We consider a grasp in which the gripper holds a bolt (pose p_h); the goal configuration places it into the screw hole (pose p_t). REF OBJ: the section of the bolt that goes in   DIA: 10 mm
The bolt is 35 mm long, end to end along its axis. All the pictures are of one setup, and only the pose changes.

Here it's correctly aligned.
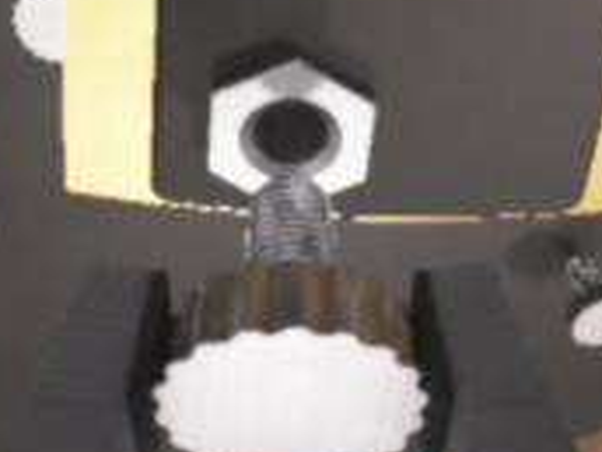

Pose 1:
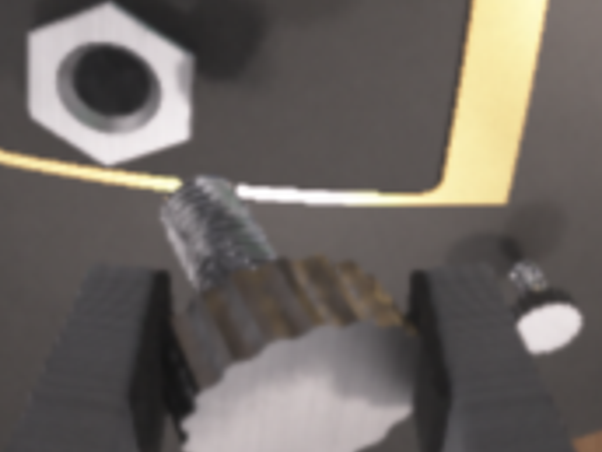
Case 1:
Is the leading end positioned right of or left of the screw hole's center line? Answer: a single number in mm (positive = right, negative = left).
15.2
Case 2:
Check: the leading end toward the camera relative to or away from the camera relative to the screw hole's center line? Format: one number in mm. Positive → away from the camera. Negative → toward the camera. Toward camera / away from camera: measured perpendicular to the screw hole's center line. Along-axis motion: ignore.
4.8

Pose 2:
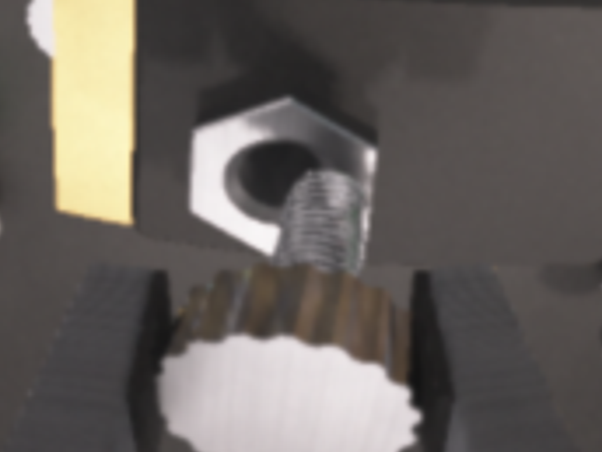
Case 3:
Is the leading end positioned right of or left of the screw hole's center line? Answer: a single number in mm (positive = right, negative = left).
6.0
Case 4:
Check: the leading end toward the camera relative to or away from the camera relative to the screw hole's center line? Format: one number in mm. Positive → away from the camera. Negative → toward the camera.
0.5
